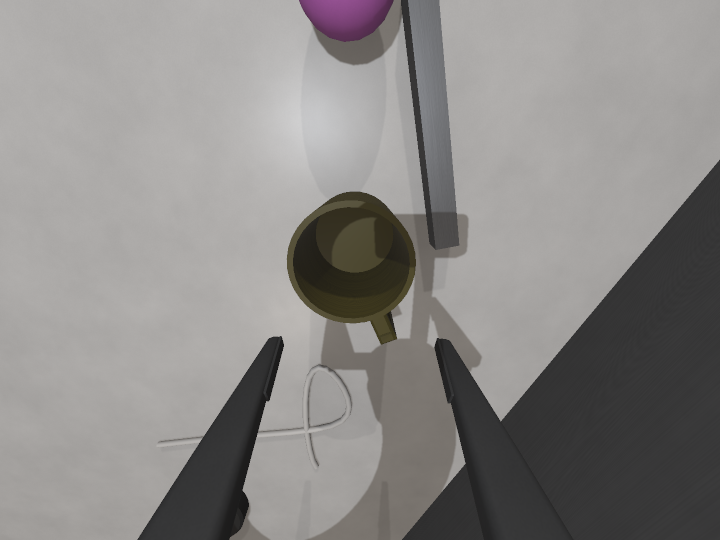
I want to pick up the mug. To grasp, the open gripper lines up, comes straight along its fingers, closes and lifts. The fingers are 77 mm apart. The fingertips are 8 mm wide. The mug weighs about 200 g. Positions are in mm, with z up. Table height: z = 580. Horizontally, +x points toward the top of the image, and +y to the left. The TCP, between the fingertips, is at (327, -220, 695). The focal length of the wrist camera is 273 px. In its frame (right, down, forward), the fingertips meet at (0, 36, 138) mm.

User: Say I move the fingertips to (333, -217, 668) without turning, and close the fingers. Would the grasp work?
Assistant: No.

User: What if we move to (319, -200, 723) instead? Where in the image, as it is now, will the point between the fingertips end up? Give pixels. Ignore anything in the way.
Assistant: (310, 394)

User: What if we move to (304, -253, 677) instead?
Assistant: (413, 356)

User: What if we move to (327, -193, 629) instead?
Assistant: (322, 289)

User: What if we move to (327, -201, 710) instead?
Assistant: (316, 360)

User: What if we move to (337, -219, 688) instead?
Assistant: (356, 315)

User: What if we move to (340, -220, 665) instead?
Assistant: (359, 293)

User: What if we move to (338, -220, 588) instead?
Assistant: (359, 258)
